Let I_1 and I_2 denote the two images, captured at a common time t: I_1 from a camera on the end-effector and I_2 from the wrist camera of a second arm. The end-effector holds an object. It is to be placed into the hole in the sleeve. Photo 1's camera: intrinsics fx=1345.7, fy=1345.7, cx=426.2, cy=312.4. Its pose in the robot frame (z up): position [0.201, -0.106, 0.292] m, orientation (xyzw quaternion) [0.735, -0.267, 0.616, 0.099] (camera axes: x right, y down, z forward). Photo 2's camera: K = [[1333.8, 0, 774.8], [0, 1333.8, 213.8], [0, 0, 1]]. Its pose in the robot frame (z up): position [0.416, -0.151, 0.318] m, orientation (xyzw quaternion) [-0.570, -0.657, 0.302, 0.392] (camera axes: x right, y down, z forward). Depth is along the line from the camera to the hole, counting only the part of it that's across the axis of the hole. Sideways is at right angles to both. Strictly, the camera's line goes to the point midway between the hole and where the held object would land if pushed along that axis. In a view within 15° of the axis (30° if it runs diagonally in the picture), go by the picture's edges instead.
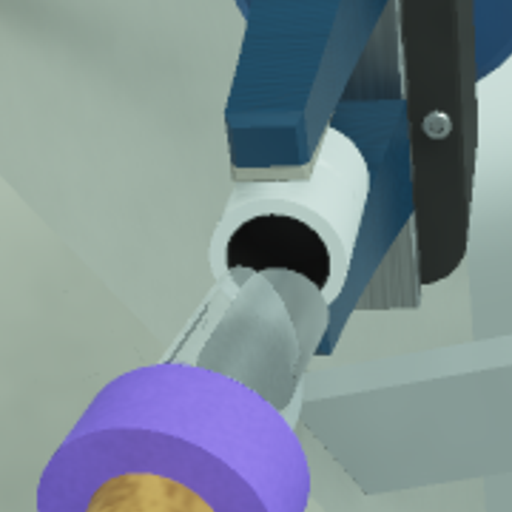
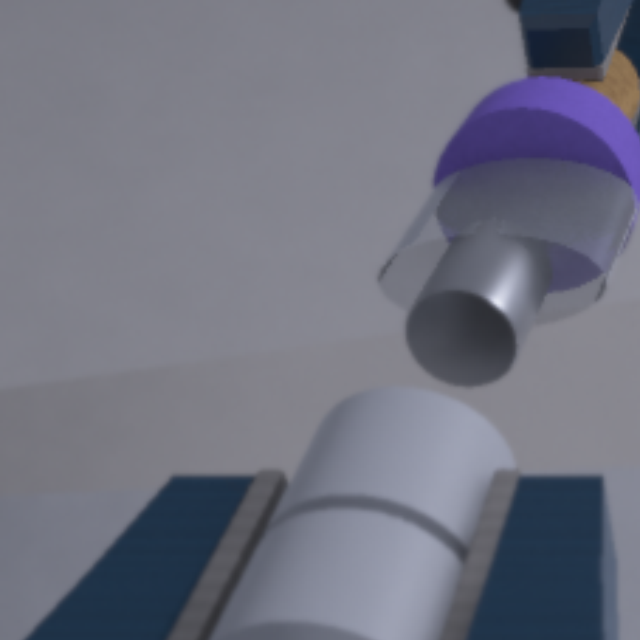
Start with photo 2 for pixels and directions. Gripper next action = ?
Swing the object's tail end 3 degrees left and 6 degrees towards the camera, pivoting on its leading end. Shift the object 0.0031 m away from the camera. Then push it straight in.
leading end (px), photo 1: (284, 307)
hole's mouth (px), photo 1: (278, 261)
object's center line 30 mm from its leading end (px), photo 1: (188, 476)
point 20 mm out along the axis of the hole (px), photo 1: (245, 353)
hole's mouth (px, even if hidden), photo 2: (415, 465)
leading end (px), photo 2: (461, 339)
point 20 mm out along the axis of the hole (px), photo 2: (475, 315)
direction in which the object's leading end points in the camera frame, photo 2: [-0.06, 0.42, -0.90]
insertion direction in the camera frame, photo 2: [-0.05, 0.53, -0.84]
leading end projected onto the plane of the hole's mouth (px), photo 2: (421, 437)
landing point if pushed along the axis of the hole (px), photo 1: (302, 253)
